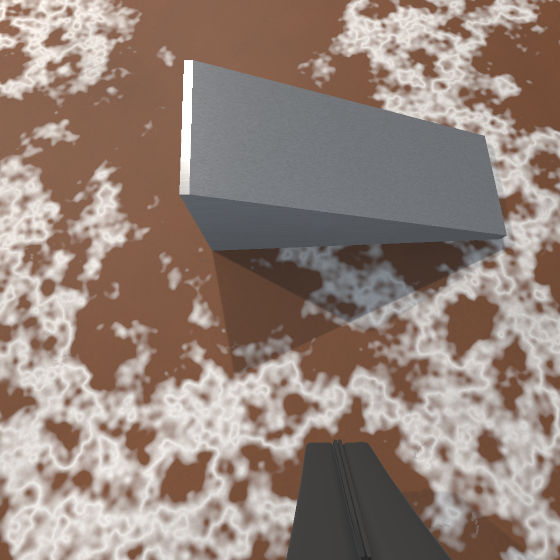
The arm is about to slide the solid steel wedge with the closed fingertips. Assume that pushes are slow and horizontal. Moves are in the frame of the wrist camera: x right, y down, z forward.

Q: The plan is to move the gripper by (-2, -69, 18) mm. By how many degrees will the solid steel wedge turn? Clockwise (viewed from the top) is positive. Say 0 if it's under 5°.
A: 0

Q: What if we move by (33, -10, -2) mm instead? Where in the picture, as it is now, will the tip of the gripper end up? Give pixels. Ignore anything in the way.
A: (494, 419)

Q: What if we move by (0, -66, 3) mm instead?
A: (333, 159)
